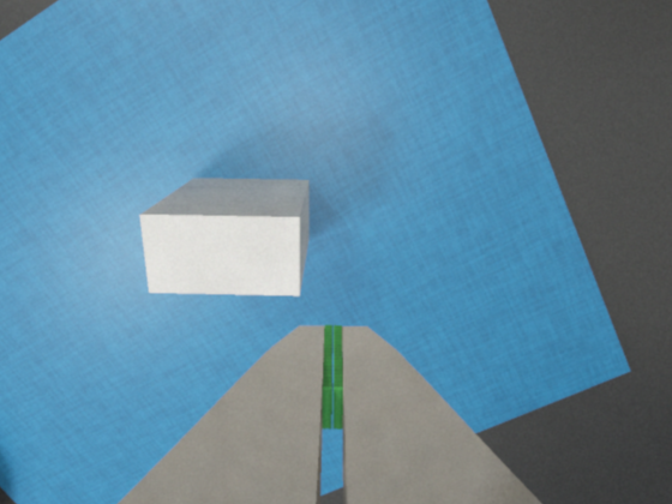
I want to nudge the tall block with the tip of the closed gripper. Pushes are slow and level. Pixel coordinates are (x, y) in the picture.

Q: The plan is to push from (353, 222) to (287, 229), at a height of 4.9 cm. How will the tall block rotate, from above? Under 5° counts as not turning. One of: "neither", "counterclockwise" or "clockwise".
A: neither

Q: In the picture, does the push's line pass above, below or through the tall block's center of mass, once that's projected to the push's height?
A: Through it
